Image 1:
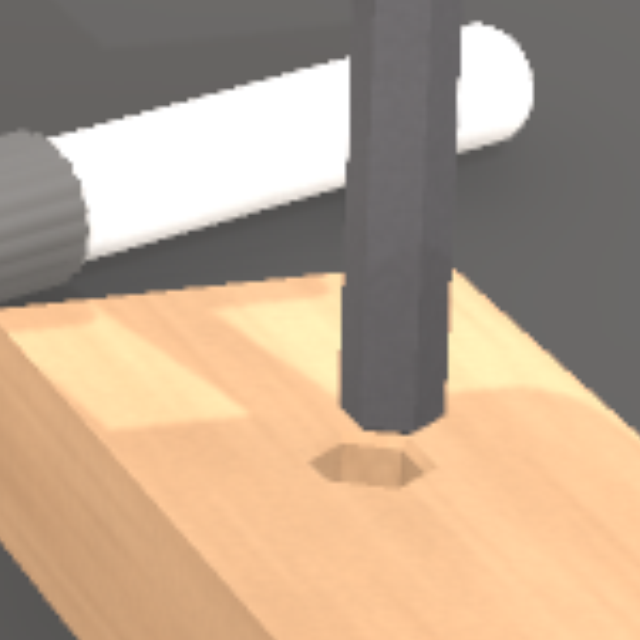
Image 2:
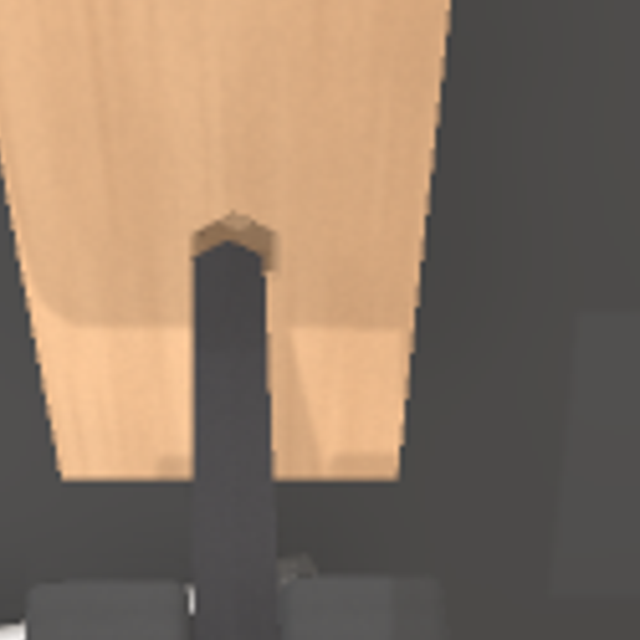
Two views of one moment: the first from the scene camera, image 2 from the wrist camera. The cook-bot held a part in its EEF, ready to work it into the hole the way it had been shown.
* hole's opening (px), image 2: x=236, y=256
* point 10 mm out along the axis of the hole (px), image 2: x=233, y=337

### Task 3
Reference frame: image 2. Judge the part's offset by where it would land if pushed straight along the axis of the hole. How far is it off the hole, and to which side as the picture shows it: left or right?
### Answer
1 mm to the left
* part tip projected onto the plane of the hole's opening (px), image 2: x=229, y=239
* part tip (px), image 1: x=391, y=415
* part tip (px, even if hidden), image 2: x=228, y=269

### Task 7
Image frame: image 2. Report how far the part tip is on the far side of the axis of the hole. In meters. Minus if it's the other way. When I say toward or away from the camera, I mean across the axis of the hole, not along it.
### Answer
-0.002

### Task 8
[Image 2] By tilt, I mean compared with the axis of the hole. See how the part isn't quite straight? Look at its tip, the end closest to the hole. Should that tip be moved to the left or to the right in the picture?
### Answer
Right

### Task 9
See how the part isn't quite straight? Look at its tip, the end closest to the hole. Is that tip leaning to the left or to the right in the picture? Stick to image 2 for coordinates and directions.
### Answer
Left
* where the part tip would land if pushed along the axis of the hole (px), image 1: x=387, y=469
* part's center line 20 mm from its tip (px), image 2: x=231, y=446
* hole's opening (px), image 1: x=368, y=458
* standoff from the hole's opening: 0.004 m
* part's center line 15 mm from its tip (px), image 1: x=399, y=202

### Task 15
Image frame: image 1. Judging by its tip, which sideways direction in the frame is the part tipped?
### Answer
Right

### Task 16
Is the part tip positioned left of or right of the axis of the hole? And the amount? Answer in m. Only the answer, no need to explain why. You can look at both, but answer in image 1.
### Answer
0.001 m right

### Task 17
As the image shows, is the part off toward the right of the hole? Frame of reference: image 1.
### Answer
Yes
